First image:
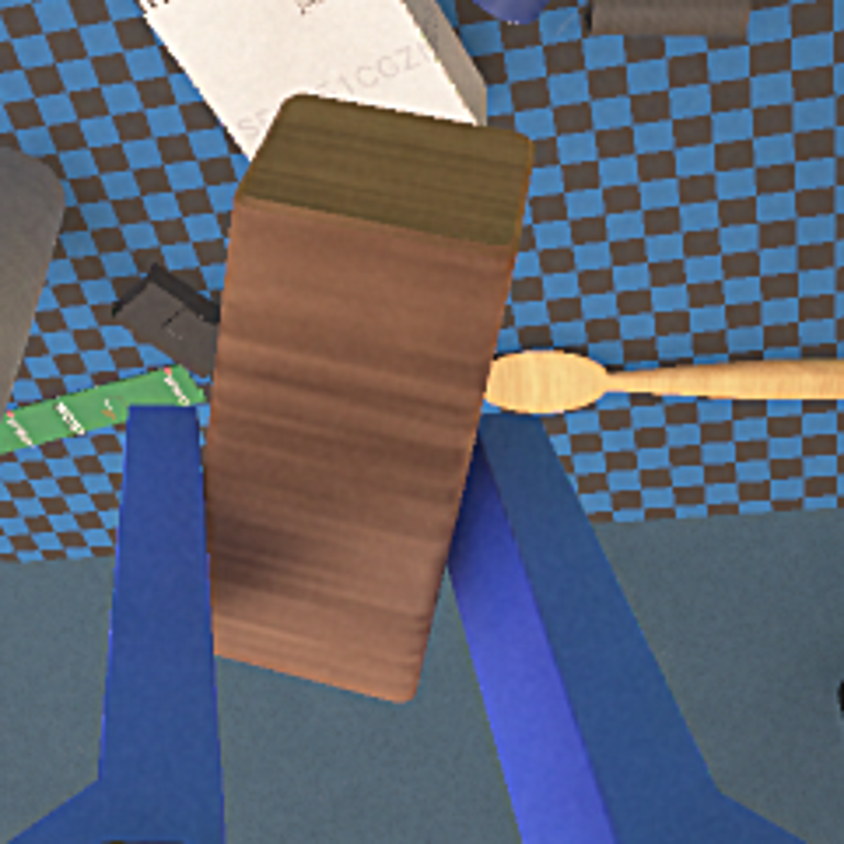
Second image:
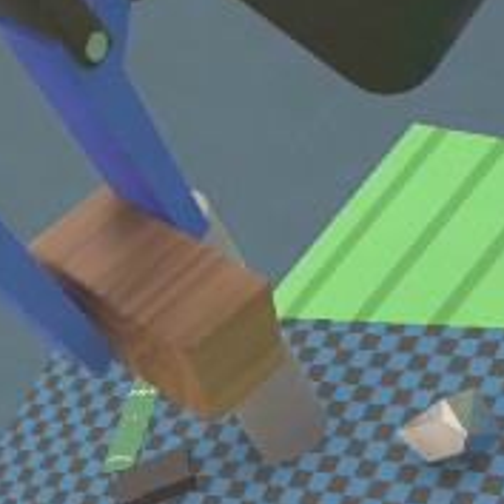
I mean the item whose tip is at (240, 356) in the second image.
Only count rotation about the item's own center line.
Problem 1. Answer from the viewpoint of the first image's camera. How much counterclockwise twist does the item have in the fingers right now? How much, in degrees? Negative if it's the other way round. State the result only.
-17

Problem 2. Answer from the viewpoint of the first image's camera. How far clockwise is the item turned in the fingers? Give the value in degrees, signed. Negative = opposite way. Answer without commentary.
17

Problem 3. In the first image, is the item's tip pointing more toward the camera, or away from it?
Toward
